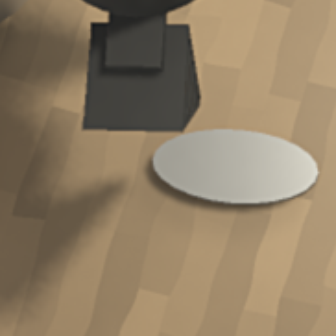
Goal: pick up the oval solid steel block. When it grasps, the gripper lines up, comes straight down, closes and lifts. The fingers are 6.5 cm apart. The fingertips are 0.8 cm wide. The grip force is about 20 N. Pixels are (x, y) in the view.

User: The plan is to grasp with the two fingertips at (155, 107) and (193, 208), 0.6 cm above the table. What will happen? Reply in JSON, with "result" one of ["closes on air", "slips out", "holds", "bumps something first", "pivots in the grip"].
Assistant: {"result": "slips out"}
